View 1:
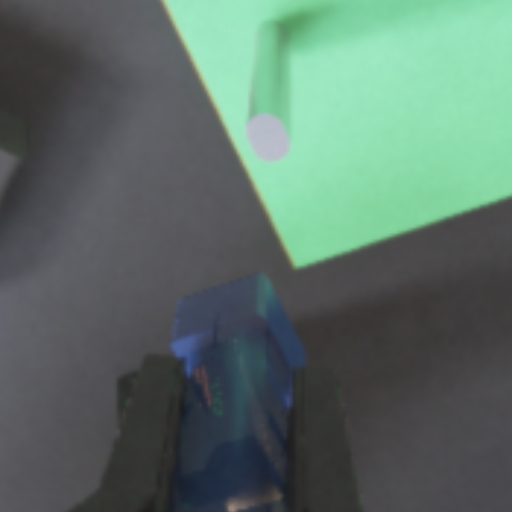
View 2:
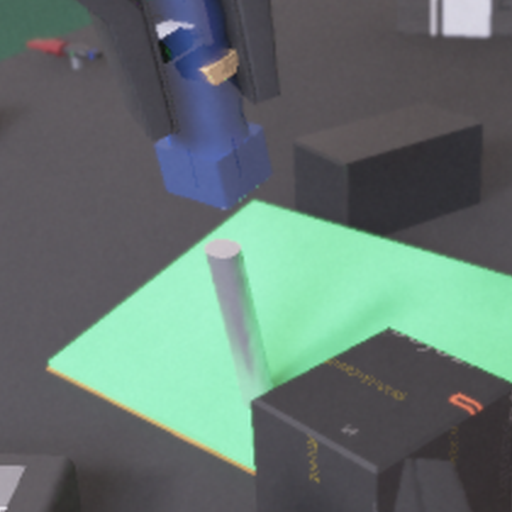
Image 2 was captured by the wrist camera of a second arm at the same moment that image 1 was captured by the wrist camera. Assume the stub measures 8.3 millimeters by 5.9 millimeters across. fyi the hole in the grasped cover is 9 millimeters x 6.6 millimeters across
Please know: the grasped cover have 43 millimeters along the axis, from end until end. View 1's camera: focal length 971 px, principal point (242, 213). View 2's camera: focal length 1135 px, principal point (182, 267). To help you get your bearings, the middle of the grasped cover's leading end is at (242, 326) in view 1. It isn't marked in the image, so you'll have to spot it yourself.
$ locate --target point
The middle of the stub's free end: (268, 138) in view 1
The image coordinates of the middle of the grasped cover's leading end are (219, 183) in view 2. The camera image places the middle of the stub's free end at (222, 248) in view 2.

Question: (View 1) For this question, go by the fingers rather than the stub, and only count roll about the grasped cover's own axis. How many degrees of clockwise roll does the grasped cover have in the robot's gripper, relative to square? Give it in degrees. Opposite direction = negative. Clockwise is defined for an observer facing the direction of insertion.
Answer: -27
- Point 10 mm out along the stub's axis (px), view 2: (212, 207)
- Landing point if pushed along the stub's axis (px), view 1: (249, 233)
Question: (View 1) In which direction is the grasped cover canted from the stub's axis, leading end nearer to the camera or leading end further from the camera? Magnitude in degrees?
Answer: 0 degrees
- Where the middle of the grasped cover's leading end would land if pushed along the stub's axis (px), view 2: (245, 292)
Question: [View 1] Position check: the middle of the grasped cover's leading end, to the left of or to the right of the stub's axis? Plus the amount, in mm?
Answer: 2 mm left
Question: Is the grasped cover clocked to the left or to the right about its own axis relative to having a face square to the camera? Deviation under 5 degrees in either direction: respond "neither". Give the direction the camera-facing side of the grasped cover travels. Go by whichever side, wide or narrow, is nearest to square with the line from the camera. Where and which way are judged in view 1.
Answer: Left
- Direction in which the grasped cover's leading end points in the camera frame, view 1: [0.04, -0.51, 0.86]
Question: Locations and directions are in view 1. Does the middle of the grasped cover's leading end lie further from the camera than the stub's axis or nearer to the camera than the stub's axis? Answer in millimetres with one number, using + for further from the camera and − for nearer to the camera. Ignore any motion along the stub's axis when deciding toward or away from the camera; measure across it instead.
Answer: 17
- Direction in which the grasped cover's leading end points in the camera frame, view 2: [0.22, 0.80, 0.55]
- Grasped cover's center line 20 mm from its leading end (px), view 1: (235, 427)
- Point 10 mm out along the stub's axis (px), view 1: (266, 169)
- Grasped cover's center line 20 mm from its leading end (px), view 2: (196, 83)
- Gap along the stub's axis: 25 mm
